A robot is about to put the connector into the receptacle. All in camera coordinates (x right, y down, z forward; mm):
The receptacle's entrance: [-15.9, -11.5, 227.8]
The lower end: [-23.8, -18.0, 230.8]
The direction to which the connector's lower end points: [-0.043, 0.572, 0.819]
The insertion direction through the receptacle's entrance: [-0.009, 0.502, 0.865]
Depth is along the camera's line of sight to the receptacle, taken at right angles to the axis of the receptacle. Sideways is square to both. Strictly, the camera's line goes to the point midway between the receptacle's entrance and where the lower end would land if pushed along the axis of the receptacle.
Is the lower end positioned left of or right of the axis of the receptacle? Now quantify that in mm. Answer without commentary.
left, 6.8 mm
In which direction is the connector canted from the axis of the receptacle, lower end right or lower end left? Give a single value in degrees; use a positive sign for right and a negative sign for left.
-2.6
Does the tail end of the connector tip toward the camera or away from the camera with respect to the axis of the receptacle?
away
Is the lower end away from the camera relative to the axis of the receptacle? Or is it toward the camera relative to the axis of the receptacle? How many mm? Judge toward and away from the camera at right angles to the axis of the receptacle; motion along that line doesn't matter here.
away, 8.2 mm
